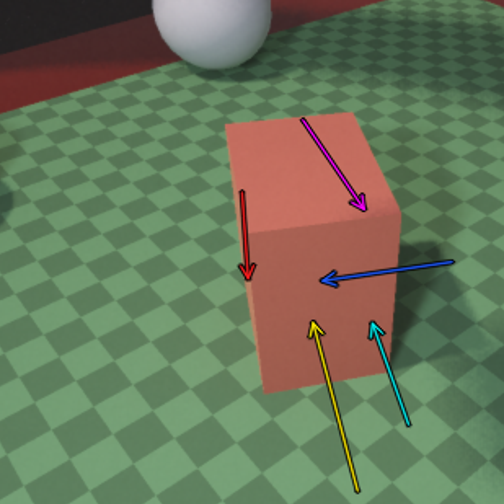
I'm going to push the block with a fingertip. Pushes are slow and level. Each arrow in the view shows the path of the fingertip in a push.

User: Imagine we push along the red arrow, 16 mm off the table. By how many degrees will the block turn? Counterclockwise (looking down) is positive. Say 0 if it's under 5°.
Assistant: 27

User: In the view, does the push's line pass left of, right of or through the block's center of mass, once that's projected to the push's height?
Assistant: Left of it

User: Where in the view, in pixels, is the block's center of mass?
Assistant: [308, 251]

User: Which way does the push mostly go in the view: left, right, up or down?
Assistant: down
